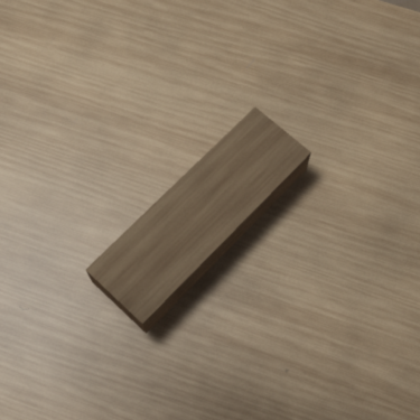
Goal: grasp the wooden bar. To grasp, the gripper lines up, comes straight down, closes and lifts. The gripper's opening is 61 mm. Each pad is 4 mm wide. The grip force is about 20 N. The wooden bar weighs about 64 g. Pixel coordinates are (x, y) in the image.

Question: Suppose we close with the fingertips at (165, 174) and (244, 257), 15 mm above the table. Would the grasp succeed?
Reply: Yes
